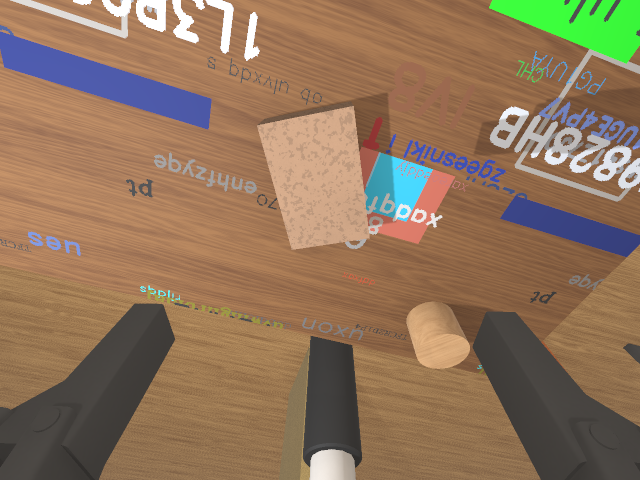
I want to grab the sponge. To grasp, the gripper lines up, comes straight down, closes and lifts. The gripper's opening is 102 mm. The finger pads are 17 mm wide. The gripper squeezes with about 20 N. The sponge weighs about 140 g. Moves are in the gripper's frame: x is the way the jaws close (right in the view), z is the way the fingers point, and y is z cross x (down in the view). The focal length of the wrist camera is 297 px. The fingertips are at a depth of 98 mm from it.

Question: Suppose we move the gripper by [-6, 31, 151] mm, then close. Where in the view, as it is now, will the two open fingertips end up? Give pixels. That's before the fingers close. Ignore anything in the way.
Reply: [256, 212] and [380, 214]

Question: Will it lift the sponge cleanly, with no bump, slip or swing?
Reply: Yes.
